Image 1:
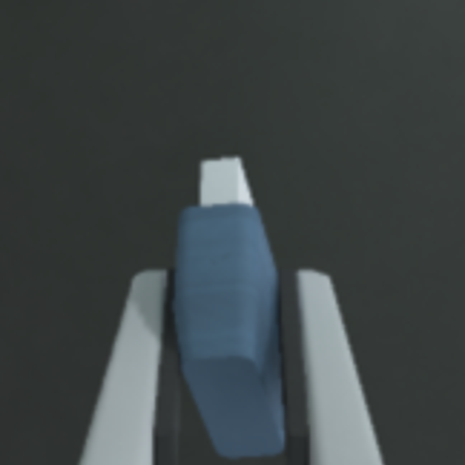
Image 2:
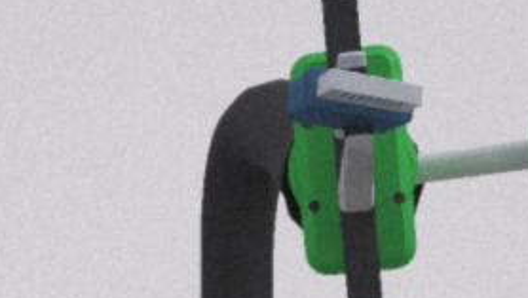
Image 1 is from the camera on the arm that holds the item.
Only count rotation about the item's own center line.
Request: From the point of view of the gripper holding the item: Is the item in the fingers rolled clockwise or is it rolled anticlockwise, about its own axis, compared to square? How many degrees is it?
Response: 11° anticlockwise

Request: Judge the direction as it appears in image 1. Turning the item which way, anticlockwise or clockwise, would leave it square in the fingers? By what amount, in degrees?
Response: 11° clockwise

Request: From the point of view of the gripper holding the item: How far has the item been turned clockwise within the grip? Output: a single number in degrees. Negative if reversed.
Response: -11

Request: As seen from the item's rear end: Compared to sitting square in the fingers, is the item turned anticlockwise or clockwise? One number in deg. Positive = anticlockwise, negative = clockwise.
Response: +11
